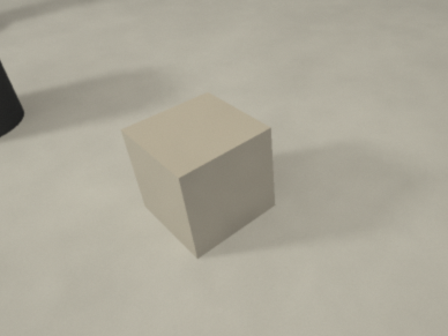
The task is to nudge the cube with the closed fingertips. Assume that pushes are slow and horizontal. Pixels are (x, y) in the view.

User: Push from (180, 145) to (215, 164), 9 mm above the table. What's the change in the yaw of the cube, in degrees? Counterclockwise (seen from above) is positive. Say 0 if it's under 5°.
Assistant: -25
